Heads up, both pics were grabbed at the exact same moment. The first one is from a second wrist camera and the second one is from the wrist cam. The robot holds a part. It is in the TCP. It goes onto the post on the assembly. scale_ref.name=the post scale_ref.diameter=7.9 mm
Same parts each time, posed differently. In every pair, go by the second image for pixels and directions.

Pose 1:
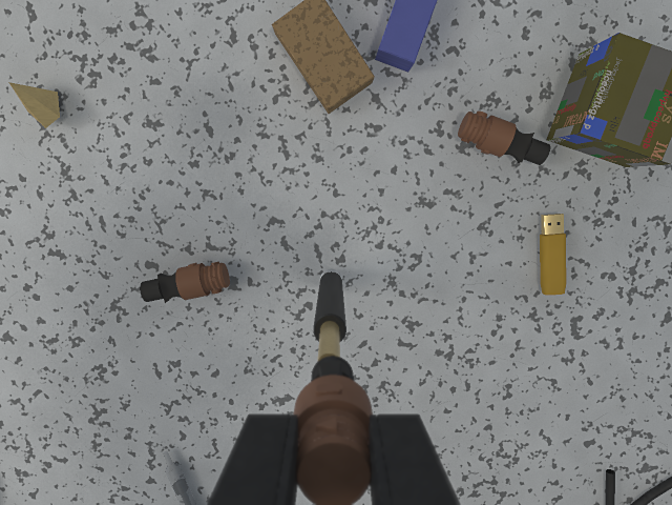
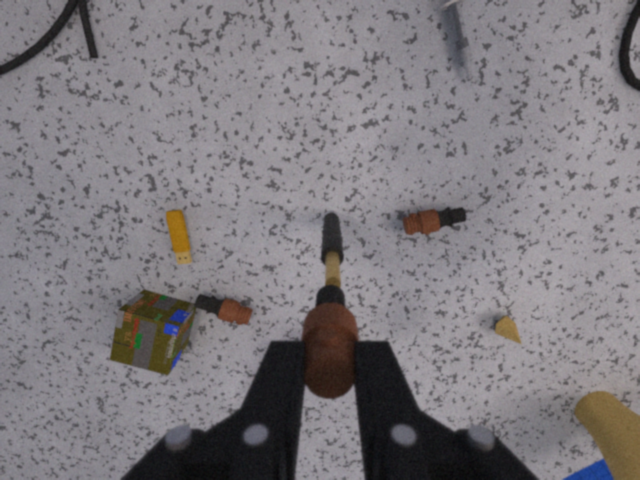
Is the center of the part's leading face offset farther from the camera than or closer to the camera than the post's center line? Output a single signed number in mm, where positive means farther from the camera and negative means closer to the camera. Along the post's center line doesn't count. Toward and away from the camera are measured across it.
1.0
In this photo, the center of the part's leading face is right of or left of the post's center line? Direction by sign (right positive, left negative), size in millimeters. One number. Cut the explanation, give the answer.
-1.2
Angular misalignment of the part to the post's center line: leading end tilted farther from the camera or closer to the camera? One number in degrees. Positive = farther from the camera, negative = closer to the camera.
0.0
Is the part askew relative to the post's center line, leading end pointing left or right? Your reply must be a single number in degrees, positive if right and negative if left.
0.5
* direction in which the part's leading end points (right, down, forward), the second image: [0.01, -0.27, 0.96]

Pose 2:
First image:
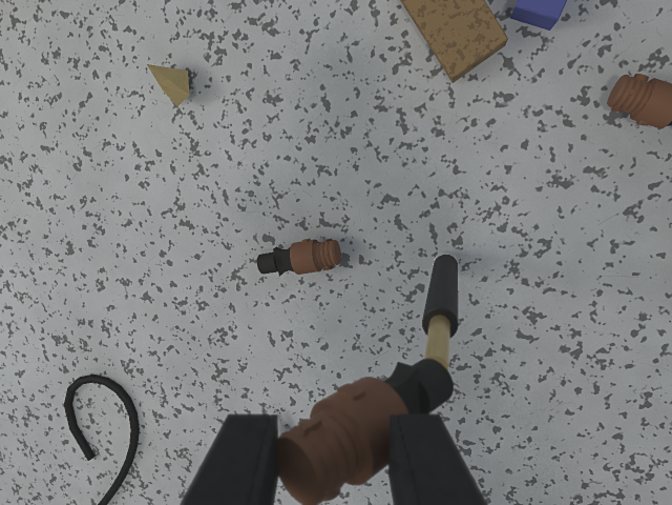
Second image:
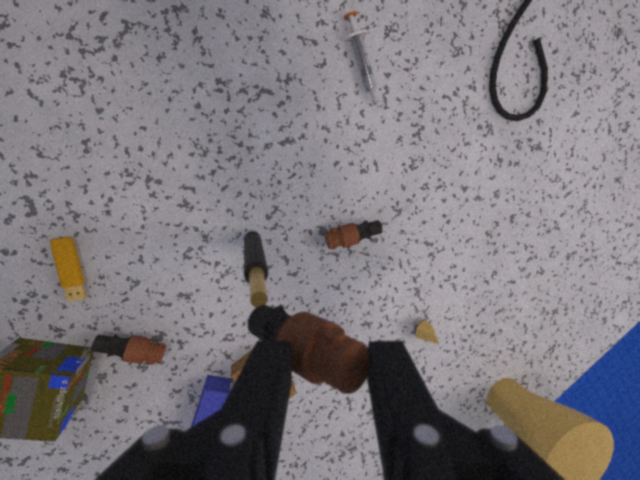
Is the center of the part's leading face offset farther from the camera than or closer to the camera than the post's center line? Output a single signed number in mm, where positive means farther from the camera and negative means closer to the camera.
3.1
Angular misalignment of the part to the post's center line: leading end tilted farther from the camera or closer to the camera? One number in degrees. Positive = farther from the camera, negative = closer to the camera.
0.6
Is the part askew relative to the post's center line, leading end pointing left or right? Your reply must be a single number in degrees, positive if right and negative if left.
-31.0
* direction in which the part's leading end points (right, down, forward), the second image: [-0.71, -0.10, 0.70]

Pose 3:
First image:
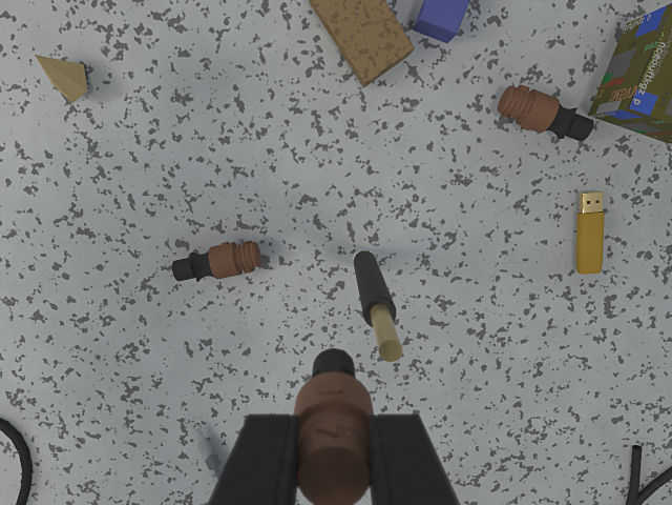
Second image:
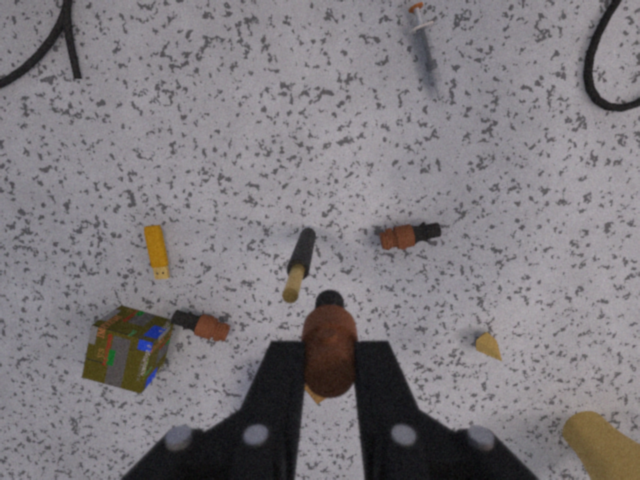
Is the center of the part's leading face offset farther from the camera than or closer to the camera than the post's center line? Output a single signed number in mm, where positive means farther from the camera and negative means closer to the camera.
-3.8
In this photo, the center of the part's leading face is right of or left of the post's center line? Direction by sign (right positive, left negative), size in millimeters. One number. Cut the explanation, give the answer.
18.4
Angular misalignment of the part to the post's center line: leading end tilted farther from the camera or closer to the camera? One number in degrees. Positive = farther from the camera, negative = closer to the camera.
0.0
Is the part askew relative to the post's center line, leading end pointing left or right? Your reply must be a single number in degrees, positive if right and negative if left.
0.0
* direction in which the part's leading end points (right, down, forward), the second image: [0.00, -0.21, 0.98]
